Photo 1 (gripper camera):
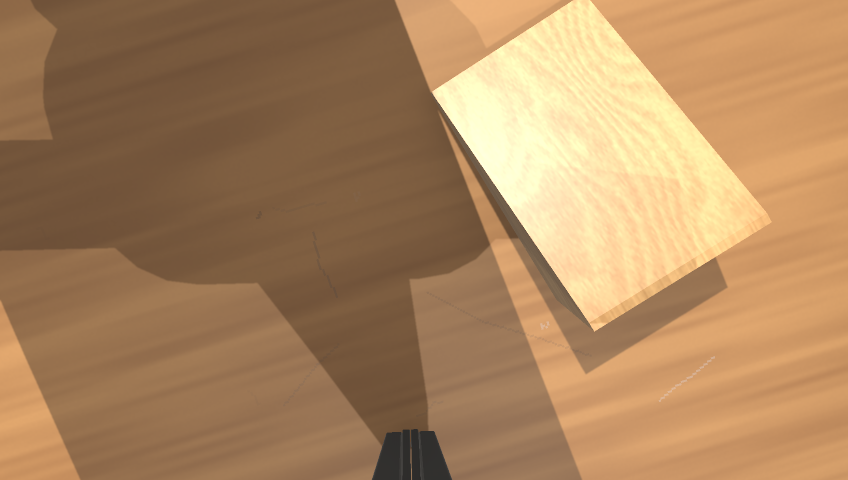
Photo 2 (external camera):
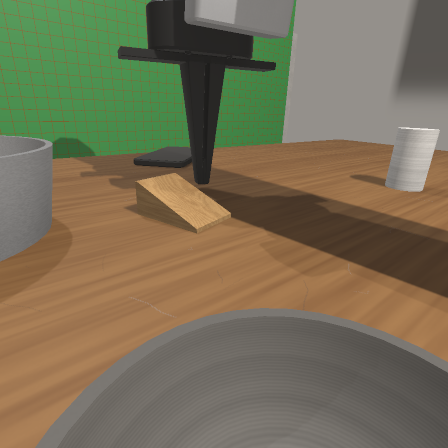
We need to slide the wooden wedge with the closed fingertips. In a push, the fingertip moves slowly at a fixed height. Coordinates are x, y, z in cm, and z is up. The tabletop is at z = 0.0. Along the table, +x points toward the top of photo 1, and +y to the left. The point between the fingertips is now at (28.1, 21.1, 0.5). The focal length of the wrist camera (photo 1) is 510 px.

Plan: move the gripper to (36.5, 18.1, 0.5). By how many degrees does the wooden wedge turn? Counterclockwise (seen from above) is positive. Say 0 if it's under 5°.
-42

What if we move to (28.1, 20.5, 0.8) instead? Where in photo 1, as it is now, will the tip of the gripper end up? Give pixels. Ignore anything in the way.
(433, 457)
